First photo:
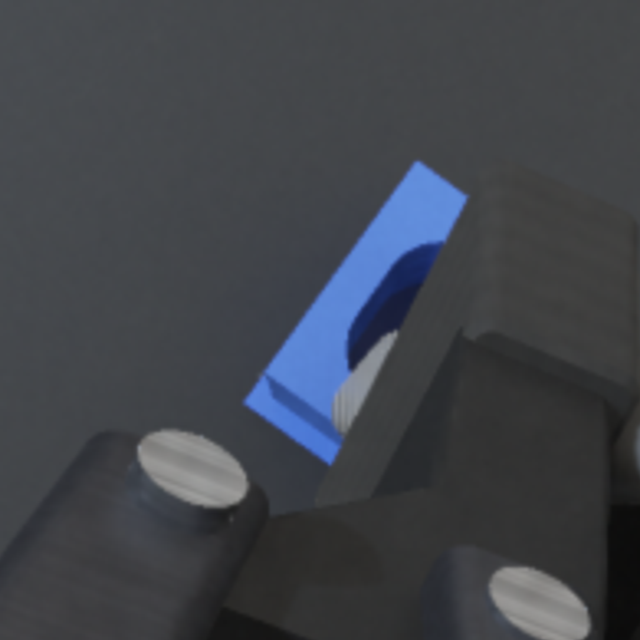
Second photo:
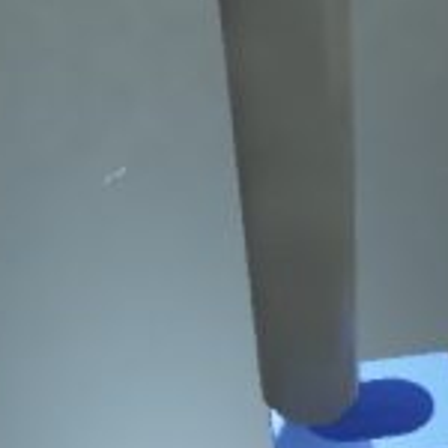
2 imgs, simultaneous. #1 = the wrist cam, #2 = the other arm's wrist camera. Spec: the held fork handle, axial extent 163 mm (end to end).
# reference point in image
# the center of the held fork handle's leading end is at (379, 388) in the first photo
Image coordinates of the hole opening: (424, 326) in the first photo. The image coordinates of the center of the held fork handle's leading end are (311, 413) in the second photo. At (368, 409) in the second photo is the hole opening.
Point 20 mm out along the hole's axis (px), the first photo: (434, 304)
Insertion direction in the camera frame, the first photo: [-0.11, 0.01, 0.99]
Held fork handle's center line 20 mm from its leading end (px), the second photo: (303, 287)
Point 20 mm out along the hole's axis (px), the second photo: (362, 264)
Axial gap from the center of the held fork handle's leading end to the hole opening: 0.5 mm
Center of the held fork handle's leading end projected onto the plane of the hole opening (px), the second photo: (312, 416)
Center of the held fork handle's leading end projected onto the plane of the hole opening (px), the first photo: (379, 388)
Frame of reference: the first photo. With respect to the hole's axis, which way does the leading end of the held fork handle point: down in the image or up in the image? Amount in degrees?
5° up
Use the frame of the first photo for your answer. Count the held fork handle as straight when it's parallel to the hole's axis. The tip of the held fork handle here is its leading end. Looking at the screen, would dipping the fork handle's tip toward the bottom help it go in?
Yes
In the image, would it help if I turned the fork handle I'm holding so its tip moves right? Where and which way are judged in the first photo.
Yes
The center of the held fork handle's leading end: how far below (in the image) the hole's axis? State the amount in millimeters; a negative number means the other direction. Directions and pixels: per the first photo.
5.4
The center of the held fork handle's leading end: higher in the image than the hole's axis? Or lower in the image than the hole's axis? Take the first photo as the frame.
Lower
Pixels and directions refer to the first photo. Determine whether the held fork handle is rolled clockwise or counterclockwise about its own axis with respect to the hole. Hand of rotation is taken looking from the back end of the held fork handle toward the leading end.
Clockwise
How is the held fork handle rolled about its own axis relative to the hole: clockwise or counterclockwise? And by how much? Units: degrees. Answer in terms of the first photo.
5° clockwise
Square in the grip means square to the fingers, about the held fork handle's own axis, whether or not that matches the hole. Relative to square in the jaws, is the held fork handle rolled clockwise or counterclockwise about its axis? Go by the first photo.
Clockwise
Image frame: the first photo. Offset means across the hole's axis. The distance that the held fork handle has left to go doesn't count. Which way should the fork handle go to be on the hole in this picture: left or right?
right
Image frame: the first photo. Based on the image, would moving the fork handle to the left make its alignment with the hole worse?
Yes
